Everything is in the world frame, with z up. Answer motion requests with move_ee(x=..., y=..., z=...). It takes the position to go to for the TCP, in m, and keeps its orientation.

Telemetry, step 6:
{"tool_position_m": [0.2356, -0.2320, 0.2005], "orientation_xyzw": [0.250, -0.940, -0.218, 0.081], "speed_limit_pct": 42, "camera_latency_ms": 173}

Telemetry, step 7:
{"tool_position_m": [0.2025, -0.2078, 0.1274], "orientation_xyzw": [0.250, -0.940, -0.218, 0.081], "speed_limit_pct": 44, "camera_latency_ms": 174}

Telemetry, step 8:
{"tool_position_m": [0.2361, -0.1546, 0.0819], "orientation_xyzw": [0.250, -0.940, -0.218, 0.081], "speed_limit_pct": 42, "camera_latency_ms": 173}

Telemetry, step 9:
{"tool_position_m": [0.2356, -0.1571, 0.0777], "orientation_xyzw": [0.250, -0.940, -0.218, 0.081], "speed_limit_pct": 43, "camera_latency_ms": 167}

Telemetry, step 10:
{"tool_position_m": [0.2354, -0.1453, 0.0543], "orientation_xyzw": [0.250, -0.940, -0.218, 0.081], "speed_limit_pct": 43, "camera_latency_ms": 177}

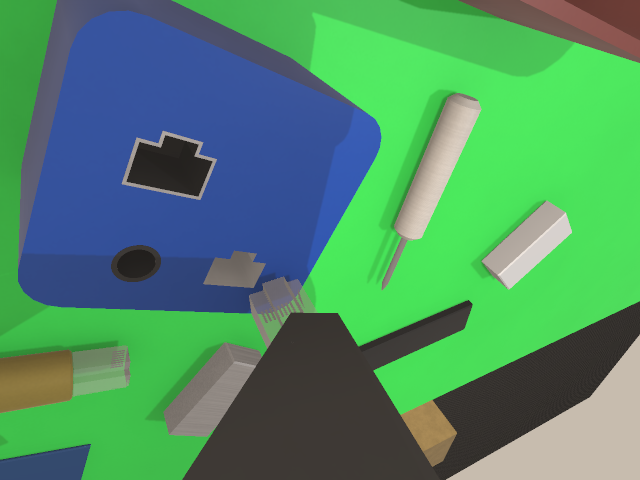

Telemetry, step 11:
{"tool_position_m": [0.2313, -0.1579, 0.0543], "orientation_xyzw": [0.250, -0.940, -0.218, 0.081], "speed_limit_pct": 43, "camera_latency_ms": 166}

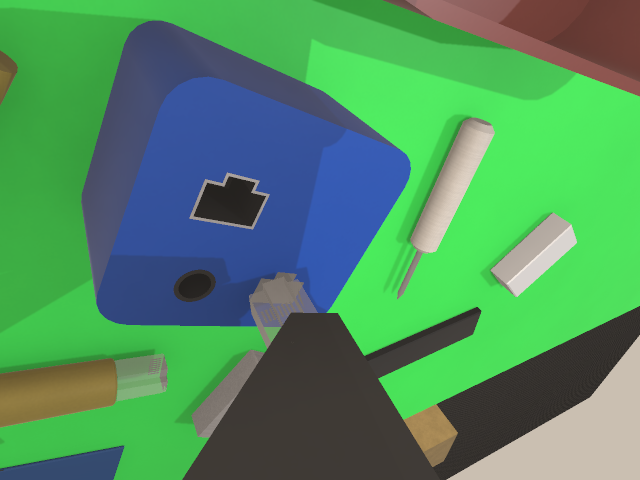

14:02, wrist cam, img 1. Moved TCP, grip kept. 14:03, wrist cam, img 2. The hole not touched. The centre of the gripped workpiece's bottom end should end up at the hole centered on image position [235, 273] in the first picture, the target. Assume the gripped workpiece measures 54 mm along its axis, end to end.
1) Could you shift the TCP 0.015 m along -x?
move_ee(x=0.2163, y=-0.1579, z=0.0543)
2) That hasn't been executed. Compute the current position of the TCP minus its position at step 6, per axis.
[-0.0043, 0.0741, -0.1462]
